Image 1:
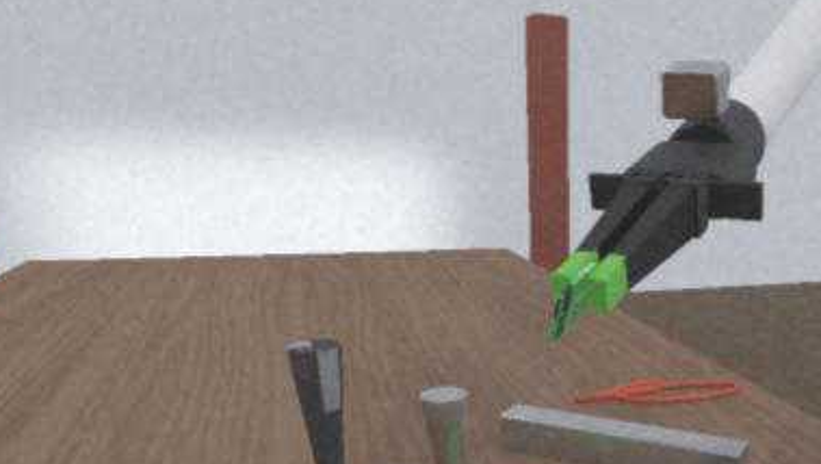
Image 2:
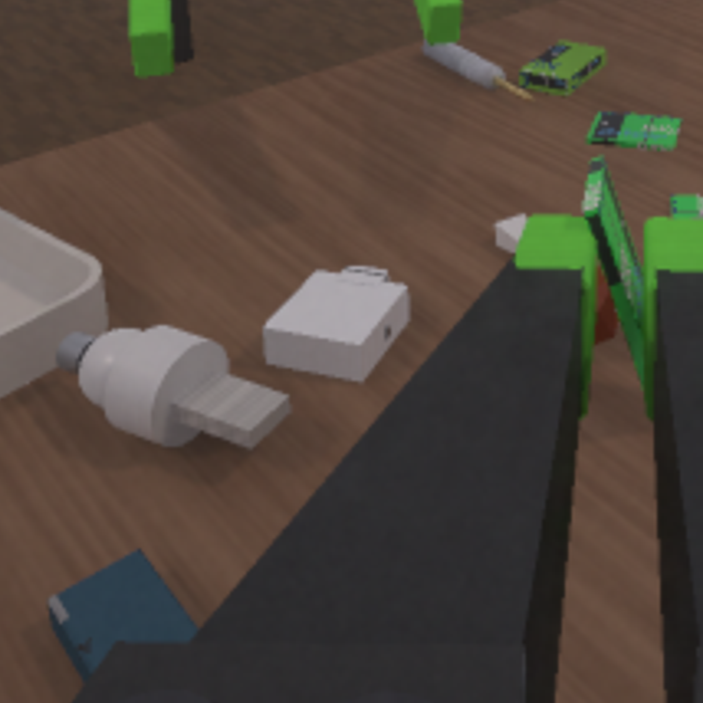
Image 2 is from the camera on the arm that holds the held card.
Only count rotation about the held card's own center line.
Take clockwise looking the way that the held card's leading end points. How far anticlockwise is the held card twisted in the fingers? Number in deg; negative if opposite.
20

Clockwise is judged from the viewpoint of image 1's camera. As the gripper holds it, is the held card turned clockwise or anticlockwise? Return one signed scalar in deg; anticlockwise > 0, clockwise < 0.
-20

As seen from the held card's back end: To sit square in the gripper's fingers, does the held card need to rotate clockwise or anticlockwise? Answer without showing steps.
Clockwise

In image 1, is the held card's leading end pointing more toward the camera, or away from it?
Toward
